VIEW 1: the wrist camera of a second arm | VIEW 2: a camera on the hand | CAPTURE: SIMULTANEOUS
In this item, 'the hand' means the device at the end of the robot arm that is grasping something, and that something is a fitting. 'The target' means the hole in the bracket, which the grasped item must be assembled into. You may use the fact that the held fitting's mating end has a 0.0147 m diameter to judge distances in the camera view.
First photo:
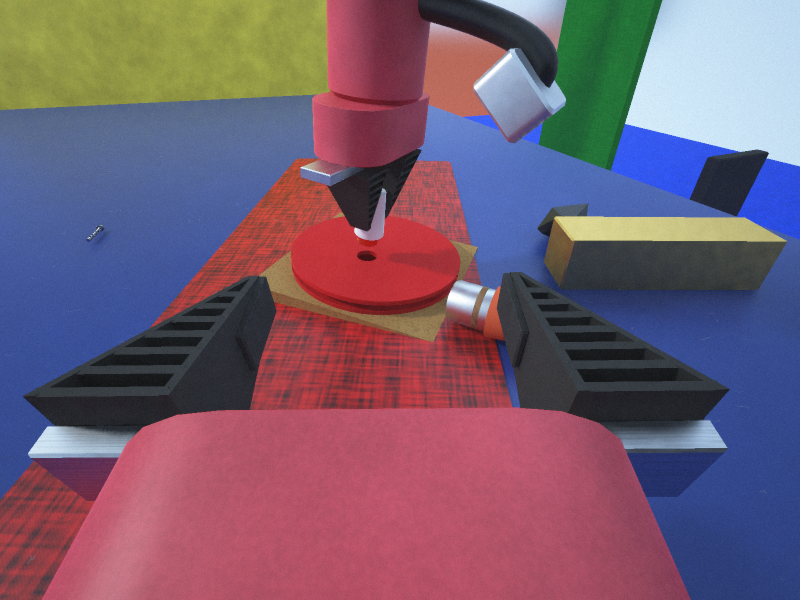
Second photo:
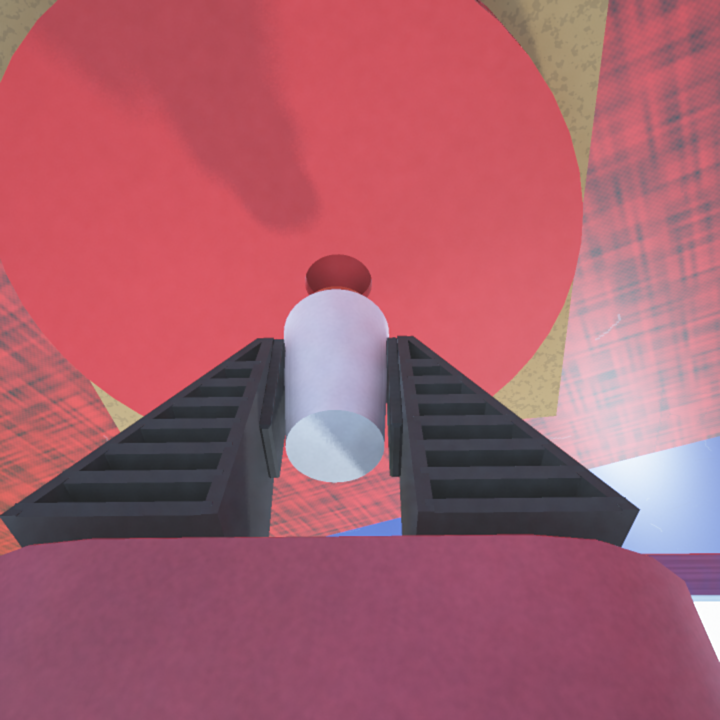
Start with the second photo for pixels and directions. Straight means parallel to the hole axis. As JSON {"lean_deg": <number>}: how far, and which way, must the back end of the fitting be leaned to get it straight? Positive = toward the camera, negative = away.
{"lean_deg": -6}
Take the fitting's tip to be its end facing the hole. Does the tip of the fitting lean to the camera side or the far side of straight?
It leans to the far side, by 6°.
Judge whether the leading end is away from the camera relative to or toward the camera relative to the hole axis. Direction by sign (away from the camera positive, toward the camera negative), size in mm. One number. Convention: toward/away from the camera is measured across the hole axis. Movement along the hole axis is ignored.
0.0
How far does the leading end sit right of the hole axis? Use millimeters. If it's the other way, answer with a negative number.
0.0
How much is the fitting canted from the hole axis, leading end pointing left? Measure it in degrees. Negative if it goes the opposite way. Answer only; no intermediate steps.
1
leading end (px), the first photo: (367, 241)
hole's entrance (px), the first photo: (367, 255)
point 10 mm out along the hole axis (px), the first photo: (367, 243)
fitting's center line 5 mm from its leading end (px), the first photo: (368, 235)
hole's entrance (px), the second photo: (338, 283)
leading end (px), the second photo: (336, 316)
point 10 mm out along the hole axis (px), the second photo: (337, 310)
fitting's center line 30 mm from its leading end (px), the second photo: (335, 408)
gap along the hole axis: 12.1 mm
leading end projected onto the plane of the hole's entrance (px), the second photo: (338, 283)
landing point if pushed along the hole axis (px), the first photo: (367, 255)
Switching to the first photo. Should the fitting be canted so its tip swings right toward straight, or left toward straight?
Right
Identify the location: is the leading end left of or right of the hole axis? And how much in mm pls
0.0 mm
